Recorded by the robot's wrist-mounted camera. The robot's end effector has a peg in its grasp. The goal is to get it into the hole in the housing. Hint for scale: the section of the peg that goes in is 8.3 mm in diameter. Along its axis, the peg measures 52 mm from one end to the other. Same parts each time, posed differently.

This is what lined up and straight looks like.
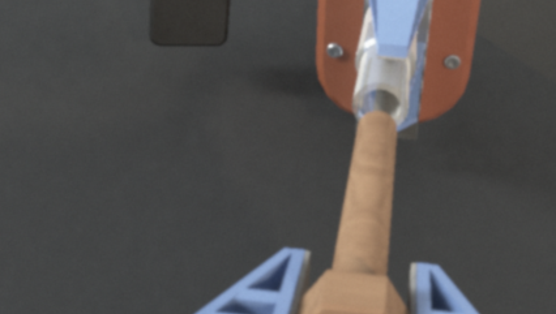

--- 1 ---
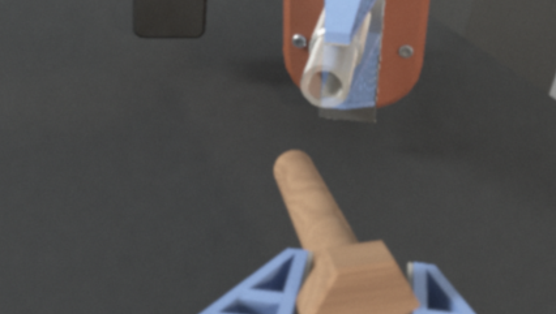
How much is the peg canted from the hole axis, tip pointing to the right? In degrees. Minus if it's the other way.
-17
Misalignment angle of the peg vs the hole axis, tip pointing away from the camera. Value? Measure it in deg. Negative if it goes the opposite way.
21
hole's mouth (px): (324, 86)
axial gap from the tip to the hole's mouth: 29.4 mm

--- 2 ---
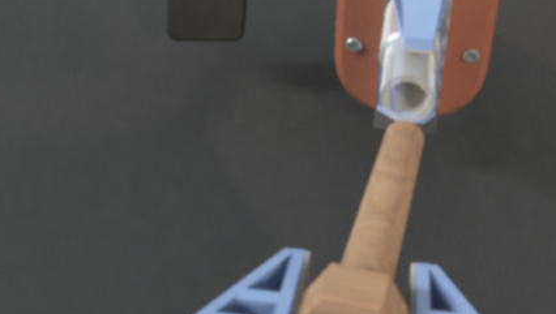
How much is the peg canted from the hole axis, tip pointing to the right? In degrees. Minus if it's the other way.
7
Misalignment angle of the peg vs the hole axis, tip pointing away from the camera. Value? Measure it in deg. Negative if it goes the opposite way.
3
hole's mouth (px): (407, 99)
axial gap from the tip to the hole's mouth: 10.2 mm

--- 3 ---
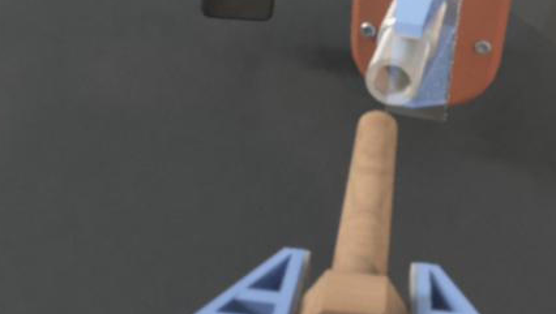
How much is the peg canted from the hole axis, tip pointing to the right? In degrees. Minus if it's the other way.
-7
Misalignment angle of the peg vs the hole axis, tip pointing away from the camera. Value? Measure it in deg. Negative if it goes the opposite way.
3
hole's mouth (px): (391, 81)
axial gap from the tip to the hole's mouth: 15.7 mm

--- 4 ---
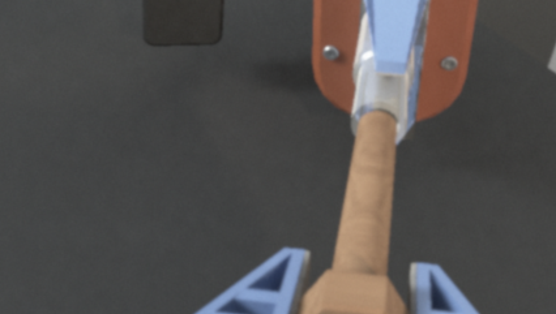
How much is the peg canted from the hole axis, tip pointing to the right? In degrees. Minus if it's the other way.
1
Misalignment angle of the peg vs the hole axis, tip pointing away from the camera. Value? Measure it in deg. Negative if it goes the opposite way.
3
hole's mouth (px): (378, 125)
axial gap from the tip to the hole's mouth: 5.6 mm

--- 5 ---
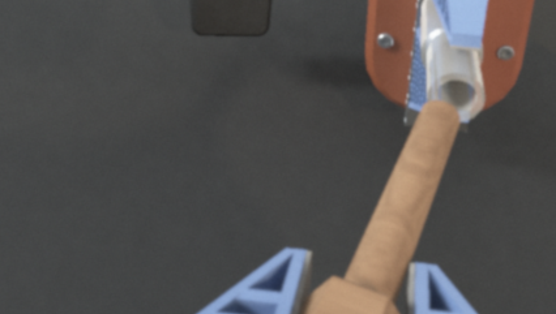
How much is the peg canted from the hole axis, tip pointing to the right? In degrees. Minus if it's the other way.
16
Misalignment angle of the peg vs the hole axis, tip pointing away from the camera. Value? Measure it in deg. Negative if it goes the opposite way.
-5
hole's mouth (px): (455, 98)
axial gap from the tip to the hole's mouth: 9.1 mm

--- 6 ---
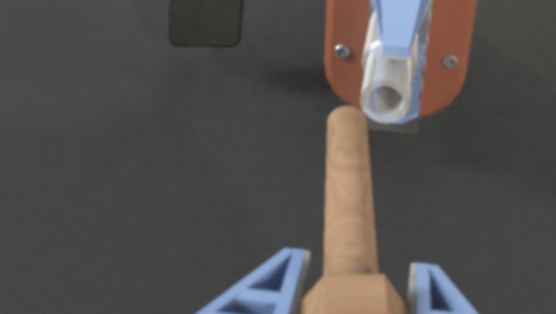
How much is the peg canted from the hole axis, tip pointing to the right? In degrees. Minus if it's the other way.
-8
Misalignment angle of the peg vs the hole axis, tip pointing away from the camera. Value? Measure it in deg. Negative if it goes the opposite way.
-1
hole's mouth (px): (385, 101)
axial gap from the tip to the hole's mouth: 23.1 mm

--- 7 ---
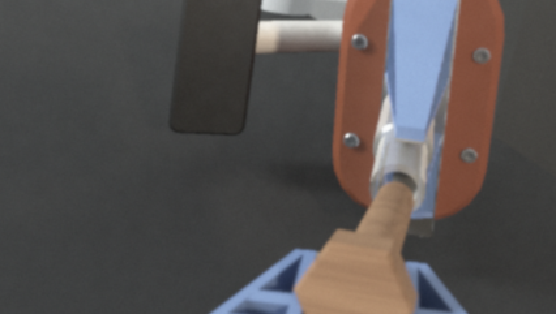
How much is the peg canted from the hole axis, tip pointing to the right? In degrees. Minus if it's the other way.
4
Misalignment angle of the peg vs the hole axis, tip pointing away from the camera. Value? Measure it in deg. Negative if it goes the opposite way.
15
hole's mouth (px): (397, 189)
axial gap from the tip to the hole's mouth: 4.6 mm
